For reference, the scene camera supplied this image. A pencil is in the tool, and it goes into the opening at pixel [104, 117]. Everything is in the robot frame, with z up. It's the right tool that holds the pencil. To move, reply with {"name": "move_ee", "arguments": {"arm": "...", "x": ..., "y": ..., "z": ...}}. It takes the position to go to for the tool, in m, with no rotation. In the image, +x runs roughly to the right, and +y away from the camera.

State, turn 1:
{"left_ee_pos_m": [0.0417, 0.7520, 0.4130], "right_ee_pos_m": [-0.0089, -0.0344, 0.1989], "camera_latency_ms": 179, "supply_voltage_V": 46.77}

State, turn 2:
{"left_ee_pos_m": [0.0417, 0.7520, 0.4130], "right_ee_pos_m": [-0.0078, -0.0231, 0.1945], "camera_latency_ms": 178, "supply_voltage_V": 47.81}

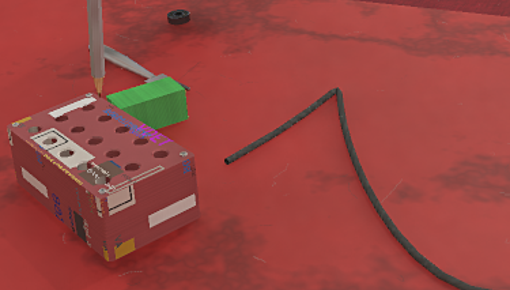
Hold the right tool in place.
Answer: {"name": "move_ee", "arguments": {"arm": "right", "x": -0.0078, "y": -0.0231, "z": 0.1945}}
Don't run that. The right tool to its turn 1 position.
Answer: {"name": "move_ee", "arguments": {"arm": "right", "x": -0.0089, "y": -0.0344, "z": 0.1989}}
